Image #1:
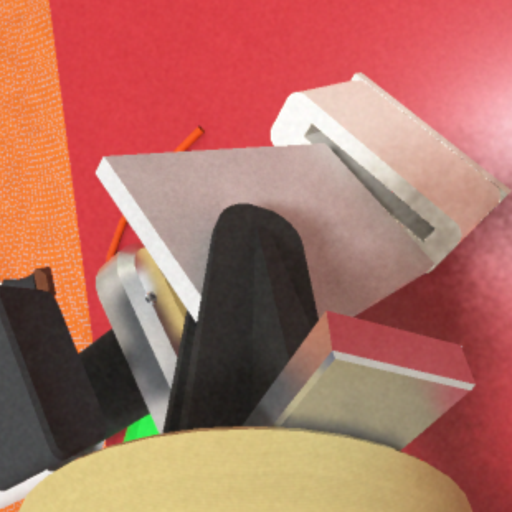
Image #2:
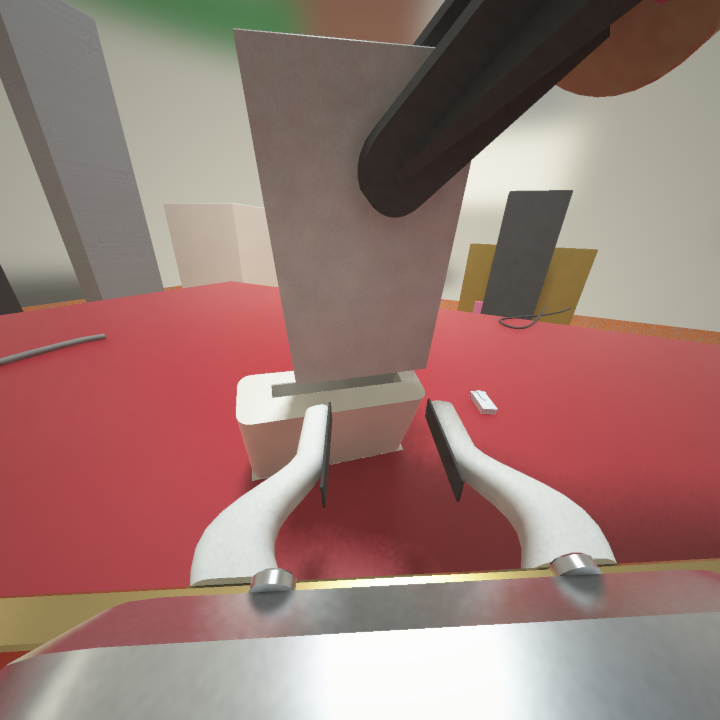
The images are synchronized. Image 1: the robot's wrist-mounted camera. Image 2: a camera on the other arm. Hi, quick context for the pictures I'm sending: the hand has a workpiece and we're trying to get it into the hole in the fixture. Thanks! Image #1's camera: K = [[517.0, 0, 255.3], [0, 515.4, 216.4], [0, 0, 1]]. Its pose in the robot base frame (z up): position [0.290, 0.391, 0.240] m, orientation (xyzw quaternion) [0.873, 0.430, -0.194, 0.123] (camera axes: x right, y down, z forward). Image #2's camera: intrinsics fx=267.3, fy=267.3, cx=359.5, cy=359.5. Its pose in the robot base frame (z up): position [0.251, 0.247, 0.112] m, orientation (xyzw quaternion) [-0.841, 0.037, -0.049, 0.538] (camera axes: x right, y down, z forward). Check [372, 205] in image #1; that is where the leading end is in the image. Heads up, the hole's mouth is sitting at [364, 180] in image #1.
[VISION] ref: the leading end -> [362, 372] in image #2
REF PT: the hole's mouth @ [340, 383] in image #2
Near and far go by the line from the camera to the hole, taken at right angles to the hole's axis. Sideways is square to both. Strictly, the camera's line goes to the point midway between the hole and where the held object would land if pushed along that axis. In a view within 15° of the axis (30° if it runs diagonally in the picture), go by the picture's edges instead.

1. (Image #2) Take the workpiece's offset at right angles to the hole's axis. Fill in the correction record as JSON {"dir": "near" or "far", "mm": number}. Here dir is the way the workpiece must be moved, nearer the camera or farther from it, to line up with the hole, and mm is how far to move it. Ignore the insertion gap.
{"dir": "near", "mm": 2}
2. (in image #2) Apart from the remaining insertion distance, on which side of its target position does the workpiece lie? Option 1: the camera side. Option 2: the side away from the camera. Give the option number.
2
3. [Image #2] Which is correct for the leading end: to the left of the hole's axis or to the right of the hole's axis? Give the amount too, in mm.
9 mm right
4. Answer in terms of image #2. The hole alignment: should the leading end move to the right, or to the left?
left
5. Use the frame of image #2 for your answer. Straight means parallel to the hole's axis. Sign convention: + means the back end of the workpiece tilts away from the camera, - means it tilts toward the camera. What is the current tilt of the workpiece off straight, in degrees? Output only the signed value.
+5
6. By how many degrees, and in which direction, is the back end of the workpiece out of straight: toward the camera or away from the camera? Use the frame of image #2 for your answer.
5°, away from the camera
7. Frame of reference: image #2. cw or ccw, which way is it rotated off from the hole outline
cw
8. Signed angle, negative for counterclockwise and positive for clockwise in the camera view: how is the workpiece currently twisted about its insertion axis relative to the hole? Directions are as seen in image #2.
4°
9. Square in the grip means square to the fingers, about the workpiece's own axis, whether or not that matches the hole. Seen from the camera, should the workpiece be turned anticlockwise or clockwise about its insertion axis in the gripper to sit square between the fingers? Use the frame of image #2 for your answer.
Anticlockwise
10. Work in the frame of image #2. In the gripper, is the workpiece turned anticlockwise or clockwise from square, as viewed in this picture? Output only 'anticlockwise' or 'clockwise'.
clockwise
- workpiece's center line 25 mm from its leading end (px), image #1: [337, 215]
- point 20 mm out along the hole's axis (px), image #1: [337, 194]
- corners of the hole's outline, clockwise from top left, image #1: [311, 123], [434, 228], [422, 241], [303, 137]
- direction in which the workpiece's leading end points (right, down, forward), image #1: [0.62, -0.14, 0.77]
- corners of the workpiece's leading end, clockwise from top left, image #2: [295, 377], [421, 361], [425, 368], [296, 385]
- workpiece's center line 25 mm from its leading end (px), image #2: [363, 324]
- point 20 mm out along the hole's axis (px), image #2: [344, 350]
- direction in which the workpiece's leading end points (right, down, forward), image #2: [-0.02, 0.79, 0.62]
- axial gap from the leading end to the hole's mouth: 7 mm
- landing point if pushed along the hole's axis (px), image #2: [360, 383]
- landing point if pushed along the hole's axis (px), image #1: [381, 199]
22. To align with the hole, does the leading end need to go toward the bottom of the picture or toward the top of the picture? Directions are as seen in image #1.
up
